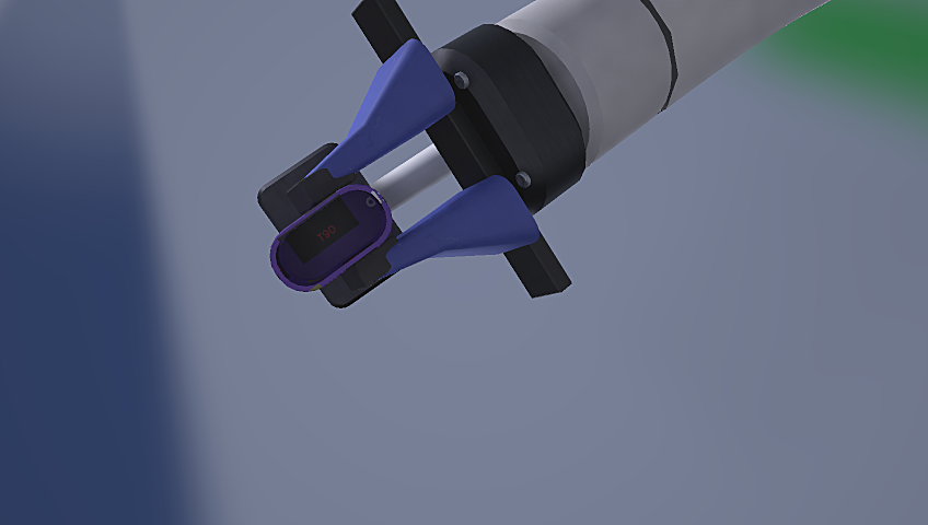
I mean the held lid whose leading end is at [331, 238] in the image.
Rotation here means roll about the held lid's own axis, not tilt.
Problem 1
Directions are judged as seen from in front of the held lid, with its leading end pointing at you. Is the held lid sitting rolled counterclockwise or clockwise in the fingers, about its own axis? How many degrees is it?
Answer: counterclockwise, 3 deg
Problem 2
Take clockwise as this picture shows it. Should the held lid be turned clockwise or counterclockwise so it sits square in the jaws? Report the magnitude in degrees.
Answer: clockwise, 3 deg
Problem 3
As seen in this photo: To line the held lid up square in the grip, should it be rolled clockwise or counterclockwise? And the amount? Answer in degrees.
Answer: clockwise, 3 deg
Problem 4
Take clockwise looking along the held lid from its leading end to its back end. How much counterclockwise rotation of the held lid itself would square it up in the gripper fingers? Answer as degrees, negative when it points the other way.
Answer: -3
